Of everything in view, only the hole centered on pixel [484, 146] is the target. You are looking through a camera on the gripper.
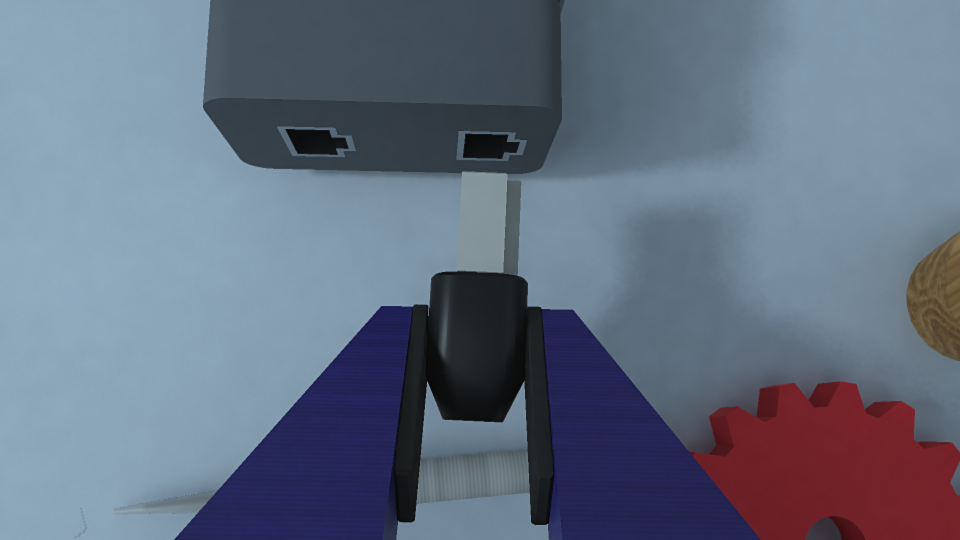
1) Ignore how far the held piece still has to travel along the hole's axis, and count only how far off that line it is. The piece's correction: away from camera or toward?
Away from the camera.

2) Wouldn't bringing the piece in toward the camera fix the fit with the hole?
No

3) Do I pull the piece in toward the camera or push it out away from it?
Push it out away from the camera, 11.9 mm.

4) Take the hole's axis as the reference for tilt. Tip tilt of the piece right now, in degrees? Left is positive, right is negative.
-2°

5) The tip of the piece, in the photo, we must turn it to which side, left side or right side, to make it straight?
left

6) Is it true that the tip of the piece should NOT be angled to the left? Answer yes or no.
no
